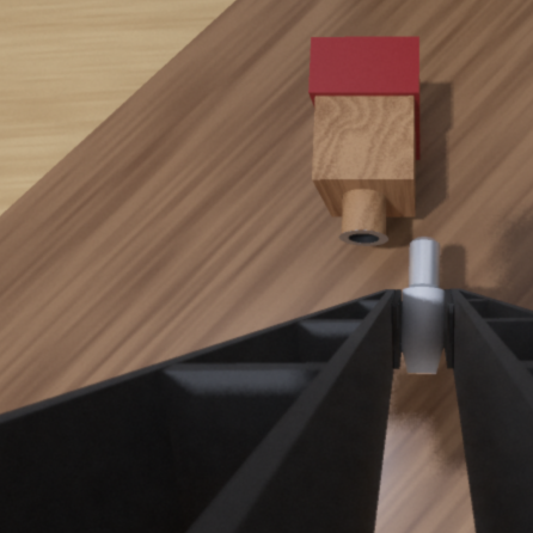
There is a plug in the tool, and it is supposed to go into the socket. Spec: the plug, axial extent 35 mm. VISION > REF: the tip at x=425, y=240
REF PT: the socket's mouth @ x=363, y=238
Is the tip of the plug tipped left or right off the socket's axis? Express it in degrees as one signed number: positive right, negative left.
1
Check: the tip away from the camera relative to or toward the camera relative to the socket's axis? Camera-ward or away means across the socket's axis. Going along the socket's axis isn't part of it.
Toward
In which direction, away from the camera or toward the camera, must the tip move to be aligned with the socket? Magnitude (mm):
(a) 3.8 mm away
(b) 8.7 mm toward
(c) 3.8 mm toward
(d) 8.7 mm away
d
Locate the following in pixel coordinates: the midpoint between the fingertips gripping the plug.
x=423, y=317
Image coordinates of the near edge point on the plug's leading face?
x=425, y=236
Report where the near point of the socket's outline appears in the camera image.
x=362, y=233
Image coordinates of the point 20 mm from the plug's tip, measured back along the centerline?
x=423, y=314
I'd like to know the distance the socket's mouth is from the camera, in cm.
13.5 cm
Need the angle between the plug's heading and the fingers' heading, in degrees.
66
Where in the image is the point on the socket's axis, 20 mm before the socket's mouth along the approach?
x=362, y=307
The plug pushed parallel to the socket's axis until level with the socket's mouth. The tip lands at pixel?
x=425, y=229
